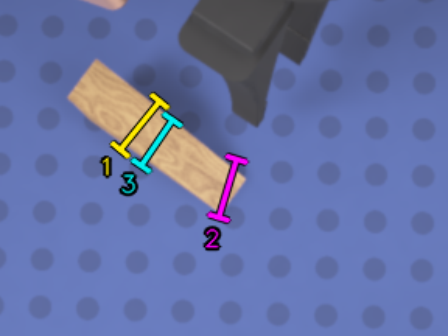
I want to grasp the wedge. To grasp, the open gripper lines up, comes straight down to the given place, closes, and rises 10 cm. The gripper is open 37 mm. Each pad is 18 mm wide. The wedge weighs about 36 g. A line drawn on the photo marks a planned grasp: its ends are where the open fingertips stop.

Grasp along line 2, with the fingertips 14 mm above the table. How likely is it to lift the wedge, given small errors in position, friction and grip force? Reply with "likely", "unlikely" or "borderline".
unlikely
